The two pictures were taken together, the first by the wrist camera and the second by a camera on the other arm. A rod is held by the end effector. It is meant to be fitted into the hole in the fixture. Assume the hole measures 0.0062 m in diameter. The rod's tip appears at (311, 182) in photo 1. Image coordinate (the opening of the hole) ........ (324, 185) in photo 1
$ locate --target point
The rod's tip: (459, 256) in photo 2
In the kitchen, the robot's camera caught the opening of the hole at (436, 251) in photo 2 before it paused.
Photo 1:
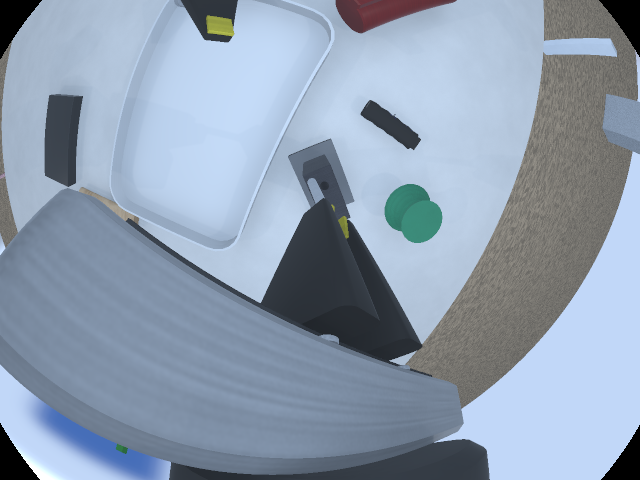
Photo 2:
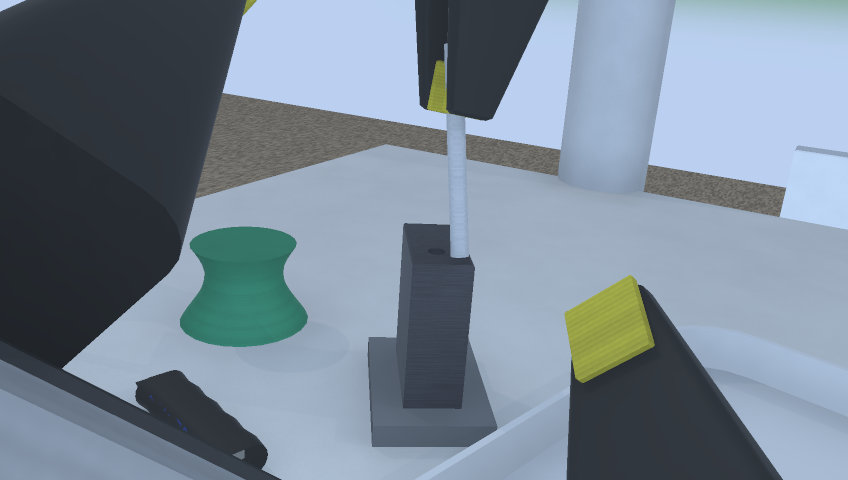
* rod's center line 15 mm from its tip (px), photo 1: (316, 191)
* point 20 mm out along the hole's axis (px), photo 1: (327, 194)
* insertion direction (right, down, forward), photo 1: [-0.06, -0.49, 0.87]
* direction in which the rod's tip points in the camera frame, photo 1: [-0.21, -0.61, 0.77]
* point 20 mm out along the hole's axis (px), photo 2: (441, 193)
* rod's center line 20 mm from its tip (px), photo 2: (458, 194)
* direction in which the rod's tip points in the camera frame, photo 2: [0.04, 0.99, 0.14]
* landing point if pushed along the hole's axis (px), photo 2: (459, 258)
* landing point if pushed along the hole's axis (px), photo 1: (311, 181)
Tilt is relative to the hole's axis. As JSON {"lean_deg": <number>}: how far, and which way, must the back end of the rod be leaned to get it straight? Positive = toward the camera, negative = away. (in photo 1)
{"lean_deg": 10}
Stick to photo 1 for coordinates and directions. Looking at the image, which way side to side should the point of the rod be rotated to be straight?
Right
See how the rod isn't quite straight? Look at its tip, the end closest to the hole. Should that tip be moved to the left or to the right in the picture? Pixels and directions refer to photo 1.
Right
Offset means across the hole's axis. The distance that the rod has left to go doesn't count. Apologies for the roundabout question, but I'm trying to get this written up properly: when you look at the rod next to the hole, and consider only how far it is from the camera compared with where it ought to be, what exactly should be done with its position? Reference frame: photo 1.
Move it farther from the camera
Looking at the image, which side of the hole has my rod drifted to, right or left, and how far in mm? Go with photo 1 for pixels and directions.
Left, 7.9 mm
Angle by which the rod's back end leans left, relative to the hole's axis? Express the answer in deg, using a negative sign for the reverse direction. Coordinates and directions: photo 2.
6
